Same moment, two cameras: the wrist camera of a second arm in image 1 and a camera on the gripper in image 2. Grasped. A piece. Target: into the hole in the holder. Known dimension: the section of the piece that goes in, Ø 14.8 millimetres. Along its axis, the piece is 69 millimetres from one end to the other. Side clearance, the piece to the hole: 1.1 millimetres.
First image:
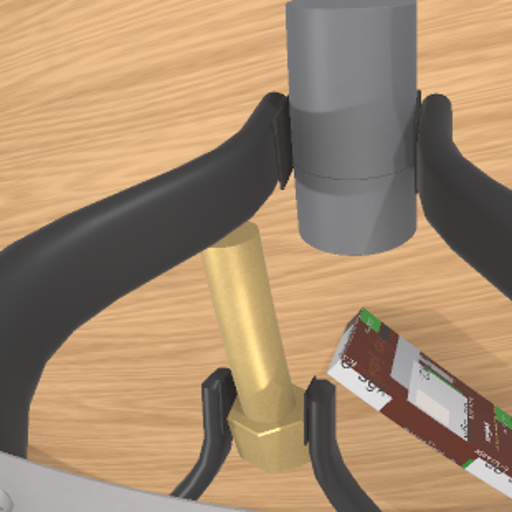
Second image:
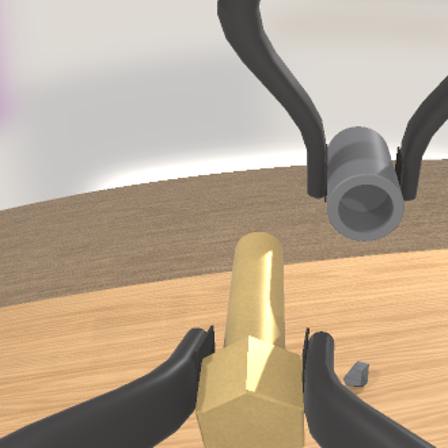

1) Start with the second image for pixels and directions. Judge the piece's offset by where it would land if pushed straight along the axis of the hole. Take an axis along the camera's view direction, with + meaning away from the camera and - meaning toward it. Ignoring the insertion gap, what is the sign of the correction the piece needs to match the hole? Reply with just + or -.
-

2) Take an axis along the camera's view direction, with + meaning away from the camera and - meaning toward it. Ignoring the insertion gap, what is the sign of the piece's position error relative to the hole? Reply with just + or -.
+

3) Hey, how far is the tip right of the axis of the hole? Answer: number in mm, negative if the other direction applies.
-32

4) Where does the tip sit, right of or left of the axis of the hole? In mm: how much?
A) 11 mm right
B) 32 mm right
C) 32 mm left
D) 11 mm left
C

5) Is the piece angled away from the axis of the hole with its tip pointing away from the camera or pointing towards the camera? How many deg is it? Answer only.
Away, 1.4°

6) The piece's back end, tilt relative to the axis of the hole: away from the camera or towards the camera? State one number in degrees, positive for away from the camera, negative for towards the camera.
-1.4

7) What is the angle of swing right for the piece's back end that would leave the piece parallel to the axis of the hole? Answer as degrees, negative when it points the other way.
-4.3

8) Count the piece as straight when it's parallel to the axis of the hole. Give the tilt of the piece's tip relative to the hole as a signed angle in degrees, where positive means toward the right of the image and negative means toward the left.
-4.3°
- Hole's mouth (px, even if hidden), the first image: (357,227)
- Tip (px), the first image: (227,233)
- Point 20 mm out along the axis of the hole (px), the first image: (361,309)
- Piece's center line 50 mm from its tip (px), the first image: (267,398)
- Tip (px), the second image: (259,252)
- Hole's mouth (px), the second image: (365,209)
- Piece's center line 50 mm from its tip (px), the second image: (253,368)
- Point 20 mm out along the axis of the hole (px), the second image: (370,243)
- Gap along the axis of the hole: 9 mm
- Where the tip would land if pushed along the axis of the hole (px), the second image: (261,238)
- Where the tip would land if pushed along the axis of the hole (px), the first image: (223,199)

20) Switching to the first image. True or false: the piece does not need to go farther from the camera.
True

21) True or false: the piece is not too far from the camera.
False

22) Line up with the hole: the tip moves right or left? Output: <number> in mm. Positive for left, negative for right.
-28

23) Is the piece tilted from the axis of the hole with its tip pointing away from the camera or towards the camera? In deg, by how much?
Away, 2.4°

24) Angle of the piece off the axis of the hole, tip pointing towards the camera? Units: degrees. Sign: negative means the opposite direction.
-2.4
